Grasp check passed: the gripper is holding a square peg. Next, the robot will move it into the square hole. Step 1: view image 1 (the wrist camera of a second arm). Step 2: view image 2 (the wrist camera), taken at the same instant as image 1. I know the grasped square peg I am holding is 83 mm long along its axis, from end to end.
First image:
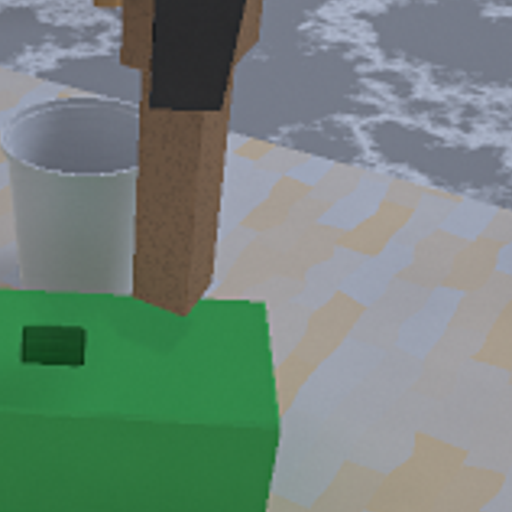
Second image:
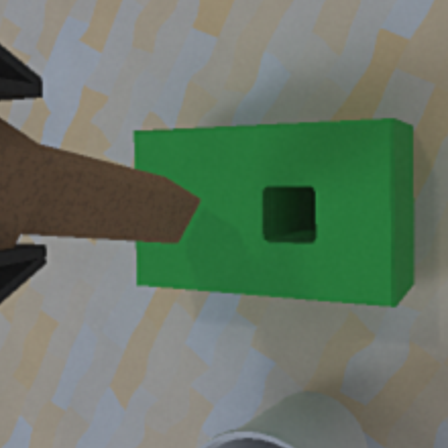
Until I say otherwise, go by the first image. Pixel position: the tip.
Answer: (172, 289)
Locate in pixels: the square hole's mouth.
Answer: (52, 344)
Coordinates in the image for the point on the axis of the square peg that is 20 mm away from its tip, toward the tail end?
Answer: (177, 217)
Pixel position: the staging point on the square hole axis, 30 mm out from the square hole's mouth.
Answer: (56, 231)
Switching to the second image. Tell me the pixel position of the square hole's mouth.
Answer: (288, 214)
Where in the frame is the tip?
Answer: (170, 209)
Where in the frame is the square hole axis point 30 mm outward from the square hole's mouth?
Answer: (241, 225)
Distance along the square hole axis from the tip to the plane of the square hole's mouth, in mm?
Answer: 17.9 mm
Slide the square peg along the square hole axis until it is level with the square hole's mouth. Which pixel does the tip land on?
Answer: (203, 205)
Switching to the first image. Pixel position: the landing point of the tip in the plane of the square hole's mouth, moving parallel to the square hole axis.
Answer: (165, 356)
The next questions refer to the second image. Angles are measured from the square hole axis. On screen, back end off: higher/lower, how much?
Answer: Higher, 8°
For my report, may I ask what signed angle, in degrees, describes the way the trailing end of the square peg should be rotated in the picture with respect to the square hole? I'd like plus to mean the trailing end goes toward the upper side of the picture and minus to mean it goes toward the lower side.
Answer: -8°
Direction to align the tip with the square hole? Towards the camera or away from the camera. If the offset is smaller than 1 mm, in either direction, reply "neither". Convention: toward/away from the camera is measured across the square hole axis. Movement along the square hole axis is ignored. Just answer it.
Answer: Towards
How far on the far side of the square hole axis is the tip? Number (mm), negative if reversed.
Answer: 24.9
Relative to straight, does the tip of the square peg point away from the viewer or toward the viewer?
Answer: away
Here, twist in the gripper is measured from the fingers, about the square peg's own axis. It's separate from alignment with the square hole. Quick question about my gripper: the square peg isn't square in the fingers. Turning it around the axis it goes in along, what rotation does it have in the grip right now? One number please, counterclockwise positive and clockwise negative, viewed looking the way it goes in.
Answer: -28°
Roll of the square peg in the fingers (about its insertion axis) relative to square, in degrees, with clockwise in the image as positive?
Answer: 28°
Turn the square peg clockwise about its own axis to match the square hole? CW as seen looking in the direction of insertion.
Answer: No
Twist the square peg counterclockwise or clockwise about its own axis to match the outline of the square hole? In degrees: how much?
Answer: 28 deg counterclockwise
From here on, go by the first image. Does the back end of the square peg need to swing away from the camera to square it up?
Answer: Yes
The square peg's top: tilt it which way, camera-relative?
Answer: Away from the camera.
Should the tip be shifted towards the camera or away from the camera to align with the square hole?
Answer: Away
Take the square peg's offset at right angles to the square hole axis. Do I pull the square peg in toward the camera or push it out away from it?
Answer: Push it out away from the camera, 1.8 mm.
